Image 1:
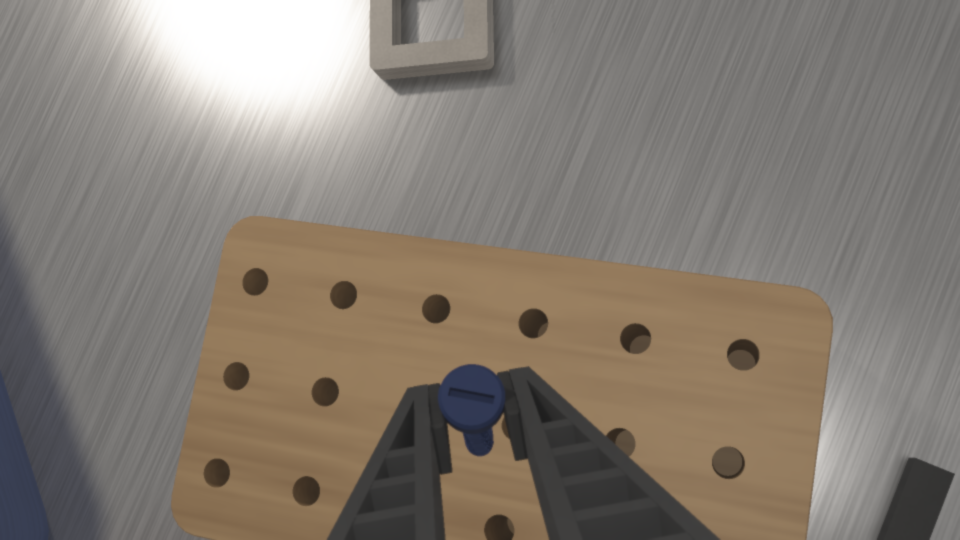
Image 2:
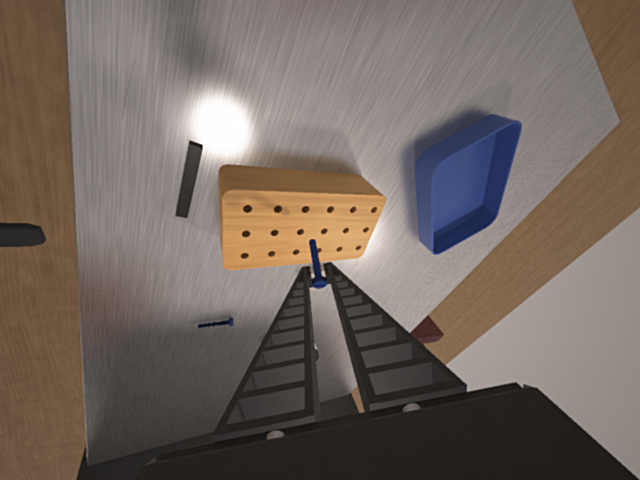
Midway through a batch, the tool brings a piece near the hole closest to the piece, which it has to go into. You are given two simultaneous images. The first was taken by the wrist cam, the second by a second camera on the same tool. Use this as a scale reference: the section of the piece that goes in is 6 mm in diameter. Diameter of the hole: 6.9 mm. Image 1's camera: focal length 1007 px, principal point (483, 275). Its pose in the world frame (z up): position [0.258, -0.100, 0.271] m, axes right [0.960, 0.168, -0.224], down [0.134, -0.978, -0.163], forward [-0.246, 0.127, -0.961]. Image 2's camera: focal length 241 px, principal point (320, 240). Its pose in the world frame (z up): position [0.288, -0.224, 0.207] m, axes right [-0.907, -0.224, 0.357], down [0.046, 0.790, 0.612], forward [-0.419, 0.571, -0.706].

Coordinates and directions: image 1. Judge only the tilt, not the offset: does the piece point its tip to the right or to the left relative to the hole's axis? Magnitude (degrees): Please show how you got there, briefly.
Tip at (479, 442)
30 mm back along its center line: (474, 410)
If it were straight, that would be at (441, 442)
The difference has a component of 30.9 px to the right
At about 5.41 px/mm, that's 30.9 / 5.41 = 5.7 mm
Its rear end leans asin(5.7 / 30) = 11° that way, so its tip points to the left
Answer: Left, 11°
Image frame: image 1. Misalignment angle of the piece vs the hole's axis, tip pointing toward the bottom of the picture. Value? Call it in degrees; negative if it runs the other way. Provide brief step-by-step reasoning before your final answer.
Tip at (479, 442)
30 mm back along its center line: (474, 410)
If it were straight, that would be at (441, 442)
The difference has a component of 31.5 px toward the top of the picture
At about 5.64 px/mm, that's 31.5 / 5.64 = 5.6 mm
Its rear end leans asin(5.6 / 30) = 11° that way, so its tip points toward the bottom of the picture
Answer: 11
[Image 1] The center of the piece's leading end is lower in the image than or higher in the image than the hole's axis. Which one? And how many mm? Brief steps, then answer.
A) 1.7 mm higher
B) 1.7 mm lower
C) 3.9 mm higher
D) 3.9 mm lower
Tip at (479, 442), hole at (516, 425)
Gap along the axis ≈ 19.0 mm
Pushed straight in, it lands at (498, 443)
Its miss has a component of 17.5 px toward the bottom of the picture
Scale that way ≈ 4.49 px/mm
Offset = 17.5 / 4.49 = 3.9 mm
Answer: D
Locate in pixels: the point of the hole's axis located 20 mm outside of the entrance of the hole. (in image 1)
(497, 423)
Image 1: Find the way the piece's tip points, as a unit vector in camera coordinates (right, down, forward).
[0.03, 0.35, 0.94]
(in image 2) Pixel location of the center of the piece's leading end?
(312, 241)
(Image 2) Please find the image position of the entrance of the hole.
(300, 232)
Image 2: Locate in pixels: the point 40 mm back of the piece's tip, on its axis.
(319, 283)
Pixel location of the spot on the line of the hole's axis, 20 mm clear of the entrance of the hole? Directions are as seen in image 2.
(307, 246)
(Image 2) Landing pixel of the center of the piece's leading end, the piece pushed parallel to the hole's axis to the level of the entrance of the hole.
(305, 227)
